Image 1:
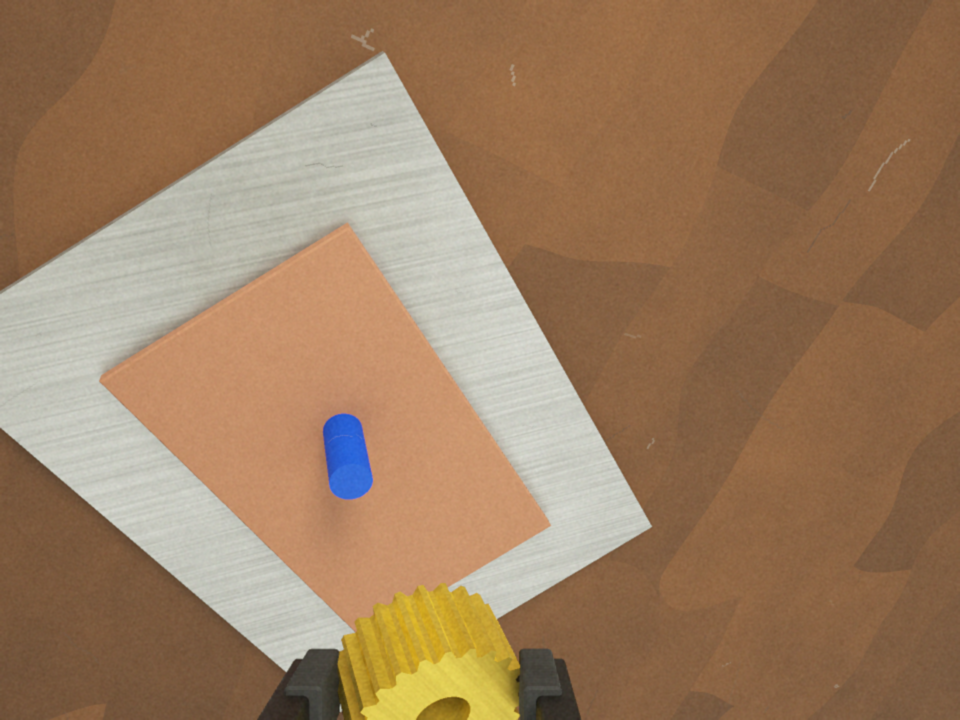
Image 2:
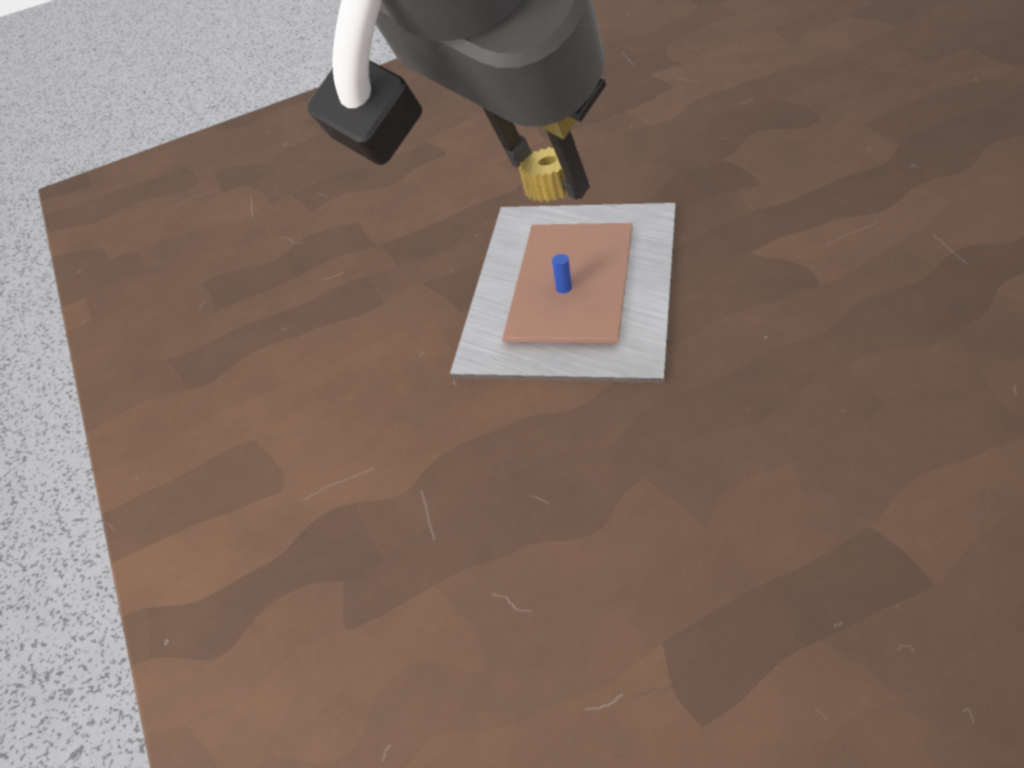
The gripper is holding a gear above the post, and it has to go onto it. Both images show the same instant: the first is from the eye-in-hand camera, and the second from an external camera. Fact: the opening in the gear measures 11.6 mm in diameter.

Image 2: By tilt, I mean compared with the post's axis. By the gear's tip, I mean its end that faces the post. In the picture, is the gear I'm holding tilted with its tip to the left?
No

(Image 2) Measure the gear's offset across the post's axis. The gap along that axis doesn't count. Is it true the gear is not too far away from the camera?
No

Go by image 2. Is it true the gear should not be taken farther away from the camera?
Yes

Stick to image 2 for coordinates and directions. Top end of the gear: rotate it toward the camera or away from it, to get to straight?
Toward

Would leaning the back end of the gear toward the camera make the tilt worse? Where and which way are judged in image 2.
No

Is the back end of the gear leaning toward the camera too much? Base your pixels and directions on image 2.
No

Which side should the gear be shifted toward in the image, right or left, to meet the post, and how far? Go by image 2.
Left, 1.3 mm
